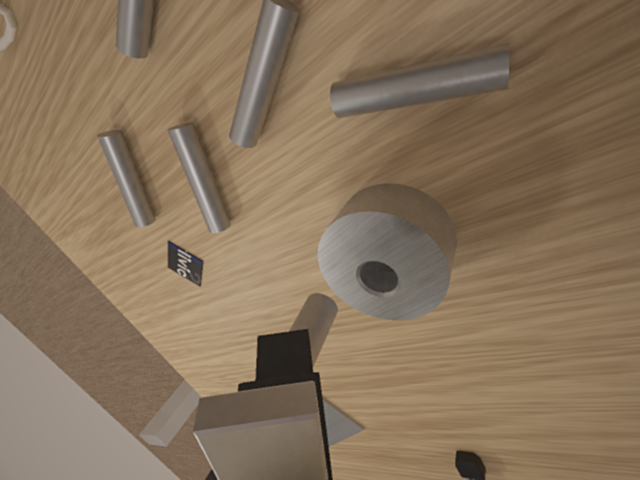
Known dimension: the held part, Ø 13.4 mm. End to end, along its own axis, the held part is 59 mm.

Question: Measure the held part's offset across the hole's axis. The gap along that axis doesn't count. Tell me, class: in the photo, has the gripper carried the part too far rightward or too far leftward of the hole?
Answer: It has carried it too far leftward.
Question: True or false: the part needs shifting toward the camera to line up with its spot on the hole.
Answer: True
